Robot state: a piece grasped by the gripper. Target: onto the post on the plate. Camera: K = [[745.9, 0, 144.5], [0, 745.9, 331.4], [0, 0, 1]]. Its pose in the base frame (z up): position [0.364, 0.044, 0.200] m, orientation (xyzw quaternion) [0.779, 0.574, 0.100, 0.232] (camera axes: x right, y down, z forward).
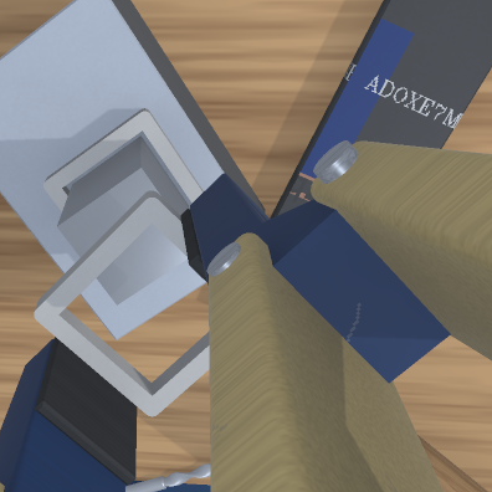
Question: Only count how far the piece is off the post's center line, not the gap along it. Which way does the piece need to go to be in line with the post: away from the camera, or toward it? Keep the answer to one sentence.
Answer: It needs to go toward the camera.

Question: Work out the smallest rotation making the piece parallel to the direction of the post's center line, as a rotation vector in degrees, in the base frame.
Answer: [1, 0, 0]

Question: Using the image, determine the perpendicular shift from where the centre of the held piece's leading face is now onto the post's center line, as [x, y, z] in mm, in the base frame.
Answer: [-7.8, -1.8, -0.1]

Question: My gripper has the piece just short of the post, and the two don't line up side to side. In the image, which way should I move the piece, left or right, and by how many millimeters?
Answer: Left, 4 mm

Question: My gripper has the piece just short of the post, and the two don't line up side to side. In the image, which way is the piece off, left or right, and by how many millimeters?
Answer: Right, 4 mm

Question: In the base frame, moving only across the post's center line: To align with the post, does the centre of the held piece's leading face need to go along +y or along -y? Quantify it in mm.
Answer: 2 mm -y

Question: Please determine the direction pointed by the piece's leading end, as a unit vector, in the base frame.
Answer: [0.04, -0.15, -0.99]

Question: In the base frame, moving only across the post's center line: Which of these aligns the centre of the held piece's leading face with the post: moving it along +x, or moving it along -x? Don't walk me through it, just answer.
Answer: -x

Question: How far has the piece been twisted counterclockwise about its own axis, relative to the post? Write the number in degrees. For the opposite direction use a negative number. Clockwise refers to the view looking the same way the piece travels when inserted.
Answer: 10

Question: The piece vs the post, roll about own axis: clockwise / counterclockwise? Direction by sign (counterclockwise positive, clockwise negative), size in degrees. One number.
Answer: 10

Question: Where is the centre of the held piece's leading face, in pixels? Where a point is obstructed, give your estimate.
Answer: [151, 303]

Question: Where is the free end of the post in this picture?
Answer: [128, 239]

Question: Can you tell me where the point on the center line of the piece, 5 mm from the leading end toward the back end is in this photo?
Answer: [152, 313]

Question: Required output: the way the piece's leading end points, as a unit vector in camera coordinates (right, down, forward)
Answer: [-0.02, -0.40, 0.92]

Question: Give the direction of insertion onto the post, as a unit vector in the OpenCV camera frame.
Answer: [-0.01, -0.41, 0.91]

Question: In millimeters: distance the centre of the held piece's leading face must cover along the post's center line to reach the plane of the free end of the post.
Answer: 16 mm

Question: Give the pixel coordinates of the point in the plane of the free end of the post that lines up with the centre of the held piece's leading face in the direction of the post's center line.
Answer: [150, 272]

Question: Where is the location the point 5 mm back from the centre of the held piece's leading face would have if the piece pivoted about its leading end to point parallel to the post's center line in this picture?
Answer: [151, 313]

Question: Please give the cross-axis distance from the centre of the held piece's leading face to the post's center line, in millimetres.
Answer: 8
